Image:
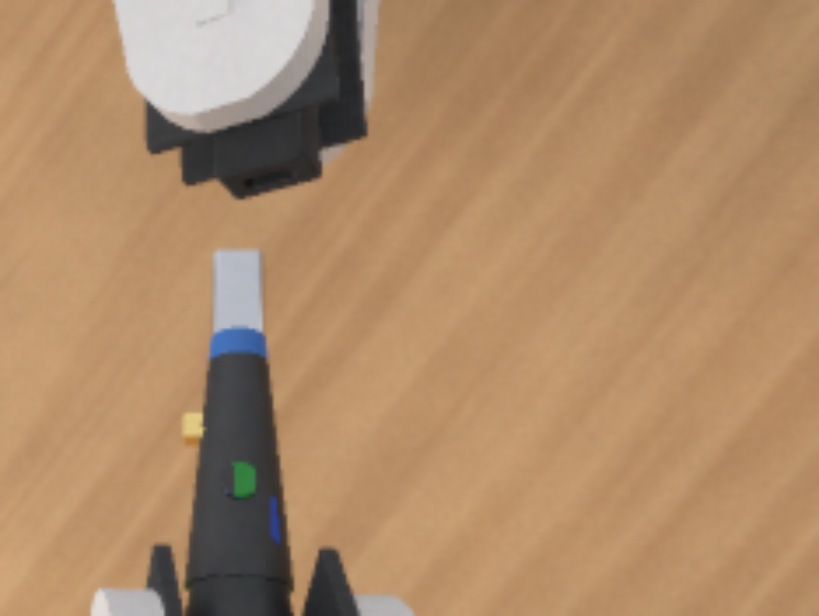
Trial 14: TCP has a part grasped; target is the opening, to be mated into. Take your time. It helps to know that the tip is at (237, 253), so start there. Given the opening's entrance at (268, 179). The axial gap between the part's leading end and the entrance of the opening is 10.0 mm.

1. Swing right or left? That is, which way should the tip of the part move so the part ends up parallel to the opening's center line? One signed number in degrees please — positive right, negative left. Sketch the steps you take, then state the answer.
Tip at (237, 253)
20 mm back along its center line: (238, 492)
If it were straight, that would be at (244, 495)
The difference has a component of 6.1 px left
At about 13.83 px/mm, that's 6.1 / 13.83 = 0.4 mm
Its rear end leans asin(0.4 / 20) = 1° that way, so its tip points right
Answer: -1
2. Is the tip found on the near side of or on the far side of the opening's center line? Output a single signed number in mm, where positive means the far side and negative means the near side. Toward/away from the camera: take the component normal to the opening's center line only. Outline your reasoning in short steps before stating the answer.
Tip at (237, 253), opening at (268, 179)
Gap along the axis ≈ 10.0 mm
Pushed straight in, it lands at (234, 143)
Its miss has a component of 39.0 px to the near side
Scale that way ≈ 6.27 px/mm
Offset = 39.0 / 6.27 = 6.2 mm
Answer: -6.2
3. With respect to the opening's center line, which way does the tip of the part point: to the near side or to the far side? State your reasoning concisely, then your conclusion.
If it were straight, the part would be seen about 63° from end-on
It's seen about 61° from end-on
Its rear end leans 63 - 61 = 2° to the near side, so its tip points to the far side
Answer: Far side
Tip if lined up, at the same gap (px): (272, 285)
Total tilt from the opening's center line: 3°
